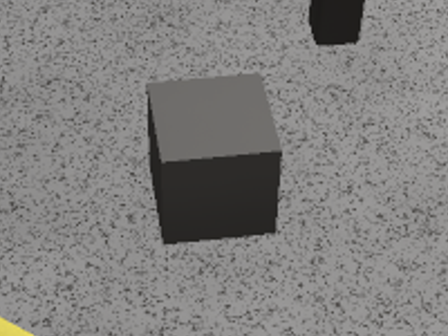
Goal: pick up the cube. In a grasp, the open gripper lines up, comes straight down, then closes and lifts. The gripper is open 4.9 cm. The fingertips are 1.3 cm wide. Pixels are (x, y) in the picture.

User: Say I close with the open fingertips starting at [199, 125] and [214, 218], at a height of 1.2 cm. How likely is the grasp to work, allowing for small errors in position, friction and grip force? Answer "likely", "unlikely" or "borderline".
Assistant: borderline
